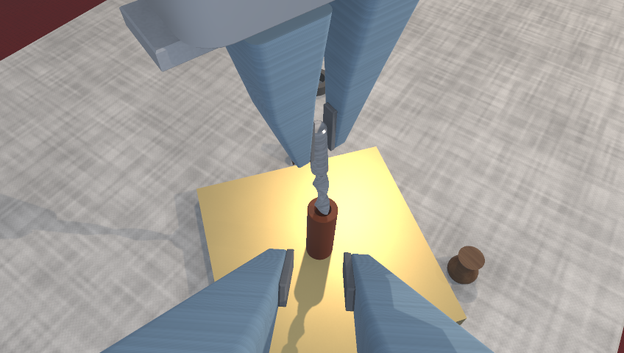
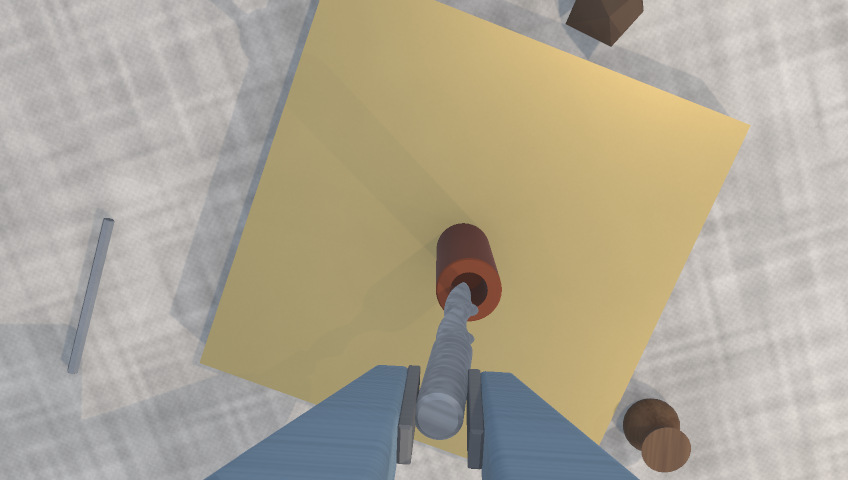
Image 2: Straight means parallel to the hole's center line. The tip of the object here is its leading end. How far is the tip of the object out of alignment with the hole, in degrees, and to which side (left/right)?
5.2 degrees, right
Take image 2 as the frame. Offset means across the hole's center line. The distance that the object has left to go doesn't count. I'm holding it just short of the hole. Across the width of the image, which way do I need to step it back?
To the right.
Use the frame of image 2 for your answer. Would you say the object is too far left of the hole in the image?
Yes
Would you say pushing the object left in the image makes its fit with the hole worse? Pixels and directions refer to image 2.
Yes
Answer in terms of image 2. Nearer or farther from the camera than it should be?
farther
